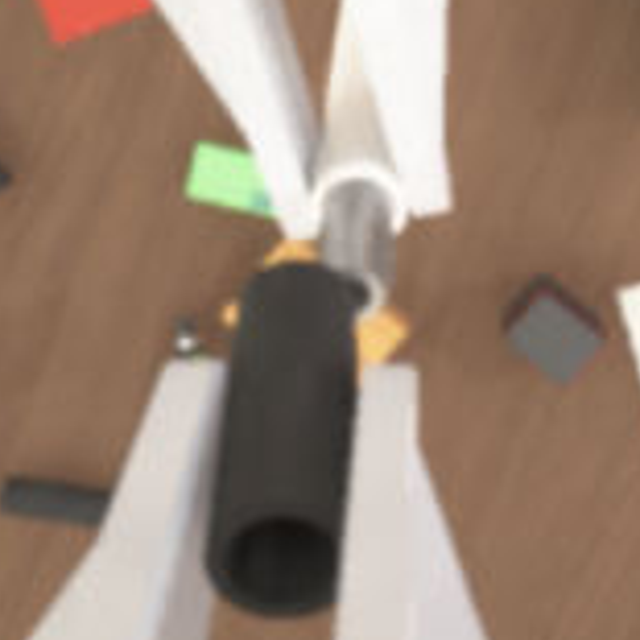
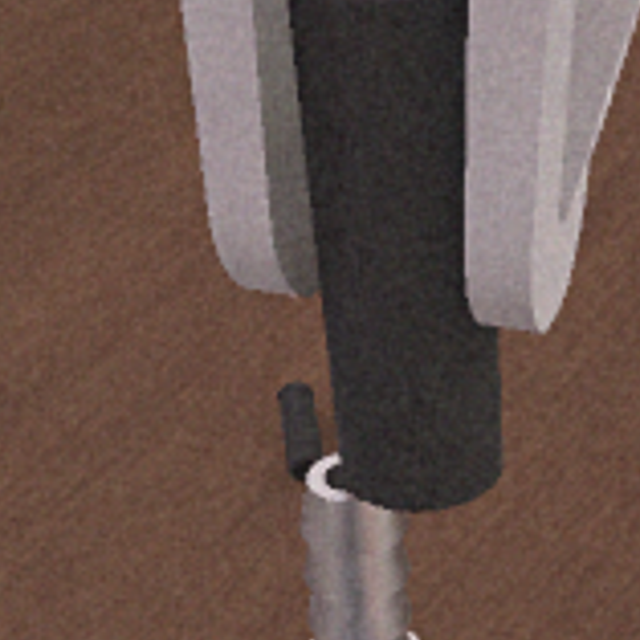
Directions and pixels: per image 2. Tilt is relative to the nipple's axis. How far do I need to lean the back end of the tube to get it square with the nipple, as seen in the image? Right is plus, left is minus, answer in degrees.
2°

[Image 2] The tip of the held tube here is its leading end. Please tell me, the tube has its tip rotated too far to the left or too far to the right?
Too far to the right.

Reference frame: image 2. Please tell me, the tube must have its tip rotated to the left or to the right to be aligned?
To the left.

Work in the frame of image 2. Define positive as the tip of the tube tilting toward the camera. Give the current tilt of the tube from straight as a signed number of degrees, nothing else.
2

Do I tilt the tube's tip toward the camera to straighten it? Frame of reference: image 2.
No.

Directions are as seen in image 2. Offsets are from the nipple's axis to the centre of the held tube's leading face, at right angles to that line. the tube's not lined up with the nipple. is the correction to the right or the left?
to the left

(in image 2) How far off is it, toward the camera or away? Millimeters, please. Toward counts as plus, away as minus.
+1.2 mm
